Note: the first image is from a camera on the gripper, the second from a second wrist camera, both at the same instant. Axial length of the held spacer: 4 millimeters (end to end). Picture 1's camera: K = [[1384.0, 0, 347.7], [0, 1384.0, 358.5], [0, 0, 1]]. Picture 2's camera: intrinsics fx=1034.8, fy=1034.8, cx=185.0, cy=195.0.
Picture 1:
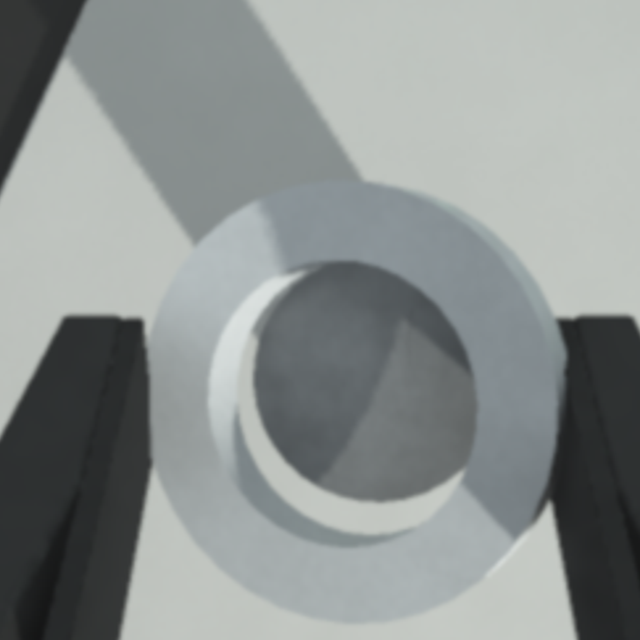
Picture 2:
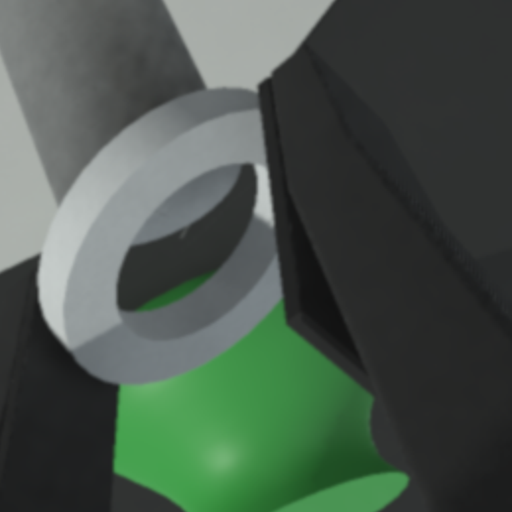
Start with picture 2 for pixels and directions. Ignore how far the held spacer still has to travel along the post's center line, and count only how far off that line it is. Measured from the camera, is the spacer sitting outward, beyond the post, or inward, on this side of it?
Inward

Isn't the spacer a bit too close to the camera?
Yes

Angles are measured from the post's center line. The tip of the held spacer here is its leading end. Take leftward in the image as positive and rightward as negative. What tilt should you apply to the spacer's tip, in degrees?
-18°

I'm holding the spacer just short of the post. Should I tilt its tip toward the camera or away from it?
Toward the camera.

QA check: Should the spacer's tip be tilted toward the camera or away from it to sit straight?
The tip should be tilted 12° toward the camera.
